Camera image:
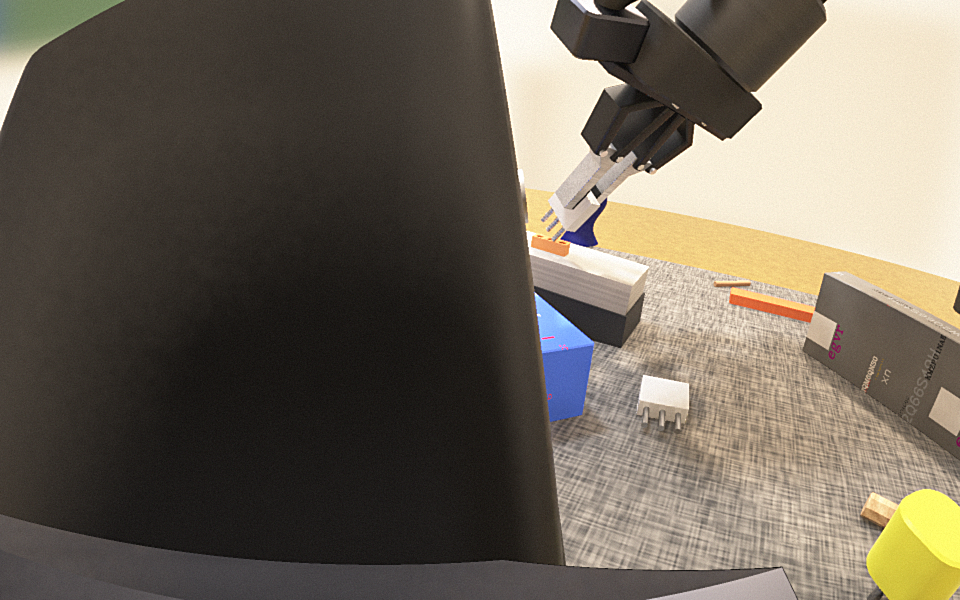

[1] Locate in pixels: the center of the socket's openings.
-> (551, 239)
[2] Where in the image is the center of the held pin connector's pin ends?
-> (547, 230)
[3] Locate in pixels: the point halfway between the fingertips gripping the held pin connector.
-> (572, 202)
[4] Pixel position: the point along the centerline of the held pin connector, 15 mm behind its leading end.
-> (562, 215)
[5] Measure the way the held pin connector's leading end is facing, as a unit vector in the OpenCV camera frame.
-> [-0.53, 0.56, 0.63]
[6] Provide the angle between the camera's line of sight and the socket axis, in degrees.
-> 73.2 deg
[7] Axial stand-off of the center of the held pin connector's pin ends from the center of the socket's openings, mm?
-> 5.3 mm
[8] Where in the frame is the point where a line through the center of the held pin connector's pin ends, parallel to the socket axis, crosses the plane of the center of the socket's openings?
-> (546, 237)
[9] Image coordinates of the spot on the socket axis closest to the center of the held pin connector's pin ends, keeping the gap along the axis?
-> (552, 231)
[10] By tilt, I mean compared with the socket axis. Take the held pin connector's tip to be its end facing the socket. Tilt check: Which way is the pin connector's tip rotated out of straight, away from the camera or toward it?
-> The tip is rotated 17.2° away from the camera.
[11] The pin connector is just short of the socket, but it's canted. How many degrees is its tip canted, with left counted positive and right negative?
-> +29.9°
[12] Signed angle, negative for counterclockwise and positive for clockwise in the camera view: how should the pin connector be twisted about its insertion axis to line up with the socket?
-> -24.9°
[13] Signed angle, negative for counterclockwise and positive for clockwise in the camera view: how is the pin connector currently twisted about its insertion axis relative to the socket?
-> 24.9°
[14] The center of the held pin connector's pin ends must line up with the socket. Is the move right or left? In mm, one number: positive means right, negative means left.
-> 3.2
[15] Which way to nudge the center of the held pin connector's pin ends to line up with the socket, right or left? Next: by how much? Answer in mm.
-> right, 3.2 mm
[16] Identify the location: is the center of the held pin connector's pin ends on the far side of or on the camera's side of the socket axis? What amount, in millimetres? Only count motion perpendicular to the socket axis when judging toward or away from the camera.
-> Can't tell exactly from this view: probably between 1.0 mm to the camera's side and 9.0 mm to the far side. I'd look again from closer, or from another side.
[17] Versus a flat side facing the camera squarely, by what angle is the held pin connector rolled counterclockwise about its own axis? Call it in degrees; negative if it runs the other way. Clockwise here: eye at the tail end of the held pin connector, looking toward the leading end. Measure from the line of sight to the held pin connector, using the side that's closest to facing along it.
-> -33.0
